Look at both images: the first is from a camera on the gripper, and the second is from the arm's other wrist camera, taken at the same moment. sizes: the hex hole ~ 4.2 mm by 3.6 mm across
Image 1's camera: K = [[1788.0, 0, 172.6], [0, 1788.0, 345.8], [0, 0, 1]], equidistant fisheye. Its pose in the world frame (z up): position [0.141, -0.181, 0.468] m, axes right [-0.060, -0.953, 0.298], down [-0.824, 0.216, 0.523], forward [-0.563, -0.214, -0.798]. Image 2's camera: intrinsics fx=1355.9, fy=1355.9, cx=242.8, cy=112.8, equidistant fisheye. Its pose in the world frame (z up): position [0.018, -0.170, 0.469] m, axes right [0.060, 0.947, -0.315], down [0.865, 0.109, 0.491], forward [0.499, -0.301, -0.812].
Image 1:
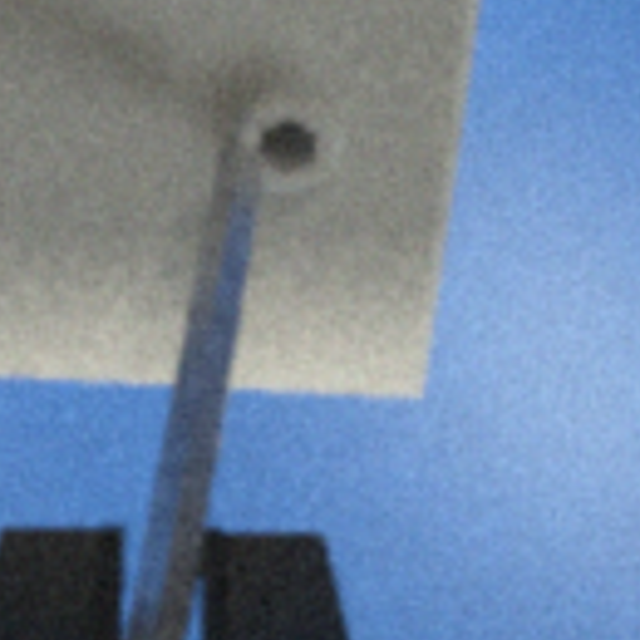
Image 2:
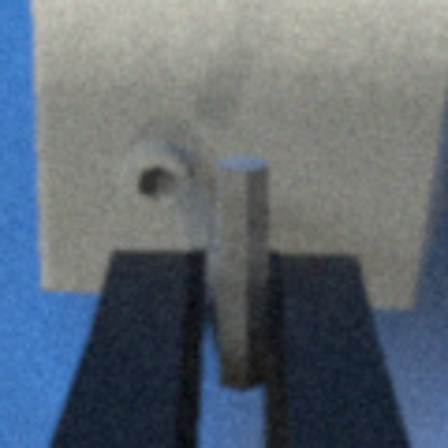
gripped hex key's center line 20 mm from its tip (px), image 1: (198, 408)
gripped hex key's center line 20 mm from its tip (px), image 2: (211, 264)
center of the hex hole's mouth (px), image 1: (287, 147)
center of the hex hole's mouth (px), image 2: (156, 183)

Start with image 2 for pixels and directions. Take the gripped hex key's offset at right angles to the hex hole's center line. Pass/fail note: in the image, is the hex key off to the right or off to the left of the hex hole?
Off to the right

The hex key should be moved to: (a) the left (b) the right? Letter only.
a

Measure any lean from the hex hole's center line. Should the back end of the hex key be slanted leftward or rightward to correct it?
It should be slanted leftward.

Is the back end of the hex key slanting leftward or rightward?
It slants rightward.

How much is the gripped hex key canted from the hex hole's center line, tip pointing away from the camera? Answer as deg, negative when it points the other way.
19

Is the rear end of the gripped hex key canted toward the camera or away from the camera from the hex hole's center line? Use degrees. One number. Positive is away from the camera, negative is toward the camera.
-19
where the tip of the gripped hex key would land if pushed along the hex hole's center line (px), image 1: (242, 149)
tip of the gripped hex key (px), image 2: (187, 192)

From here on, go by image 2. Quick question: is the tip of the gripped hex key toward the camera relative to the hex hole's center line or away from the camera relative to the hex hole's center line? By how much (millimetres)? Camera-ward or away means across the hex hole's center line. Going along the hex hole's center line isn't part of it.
1 mm toward

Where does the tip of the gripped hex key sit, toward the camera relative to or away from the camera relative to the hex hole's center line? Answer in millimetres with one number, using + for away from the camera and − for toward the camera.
-1
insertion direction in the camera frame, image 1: [0.01, -0.53, 0.85]
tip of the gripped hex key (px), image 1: (242, 161)
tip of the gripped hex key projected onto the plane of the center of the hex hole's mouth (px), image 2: (187, 181)
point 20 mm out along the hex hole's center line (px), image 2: (142, 323)

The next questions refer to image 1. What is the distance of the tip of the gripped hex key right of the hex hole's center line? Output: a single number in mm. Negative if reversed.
-3

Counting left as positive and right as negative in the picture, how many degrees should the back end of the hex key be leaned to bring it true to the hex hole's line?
-10°

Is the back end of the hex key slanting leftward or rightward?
It slants leftward.
